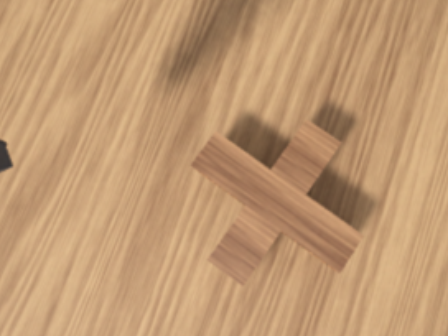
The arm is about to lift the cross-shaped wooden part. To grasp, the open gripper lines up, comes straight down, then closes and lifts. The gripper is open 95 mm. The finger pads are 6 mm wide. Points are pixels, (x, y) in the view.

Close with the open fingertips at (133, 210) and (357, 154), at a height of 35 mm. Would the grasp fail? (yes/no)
yes
